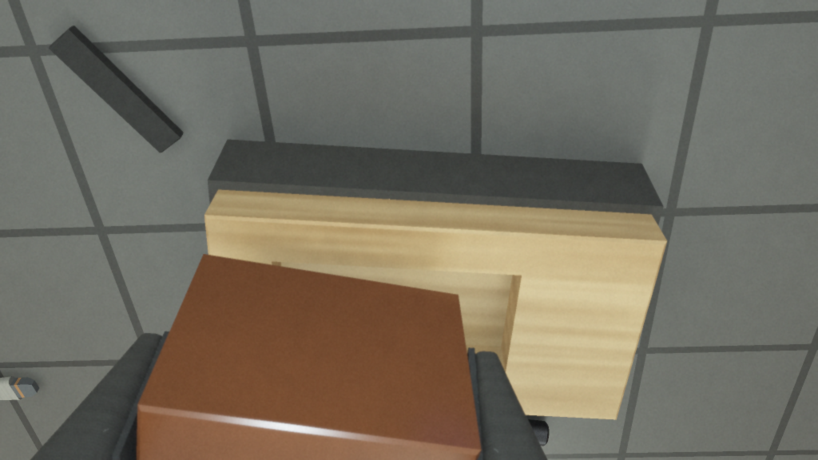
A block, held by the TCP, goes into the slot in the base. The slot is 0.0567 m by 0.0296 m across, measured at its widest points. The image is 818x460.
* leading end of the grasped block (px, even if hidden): (324, 322)
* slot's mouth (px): (394, 320)
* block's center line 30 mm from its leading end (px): (311, 424)
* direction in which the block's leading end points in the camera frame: [-0.02, -0.50, 0.87]
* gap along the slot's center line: 12 mm
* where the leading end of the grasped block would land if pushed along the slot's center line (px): (330, 291)
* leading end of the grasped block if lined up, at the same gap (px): (392, 352)
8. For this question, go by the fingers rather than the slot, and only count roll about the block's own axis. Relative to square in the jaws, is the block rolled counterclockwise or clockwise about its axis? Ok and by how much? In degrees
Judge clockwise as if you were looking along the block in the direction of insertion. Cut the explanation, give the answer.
clockwise, 9°
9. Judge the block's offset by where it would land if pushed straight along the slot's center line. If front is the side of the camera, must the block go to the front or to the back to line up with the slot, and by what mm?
To the back, 6 mm.
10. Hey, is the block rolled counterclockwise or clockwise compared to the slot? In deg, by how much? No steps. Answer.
clockwise, 9°
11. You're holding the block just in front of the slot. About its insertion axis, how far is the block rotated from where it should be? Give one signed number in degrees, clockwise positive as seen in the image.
+9°
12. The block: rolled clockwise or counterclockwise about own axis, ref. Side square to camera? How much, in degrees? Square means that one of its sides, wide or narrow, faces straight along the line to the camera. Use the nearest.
clockwise, 3°
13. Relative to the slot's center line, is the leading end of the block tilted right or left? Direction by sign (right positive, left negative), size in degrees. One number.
-2
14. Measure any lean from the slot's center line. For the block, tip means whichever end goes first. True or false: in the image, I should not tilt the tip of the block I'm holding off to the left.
True
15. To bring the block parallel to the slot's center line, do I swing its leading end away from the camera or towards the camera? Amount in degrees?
0°
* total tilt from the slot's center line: 2°
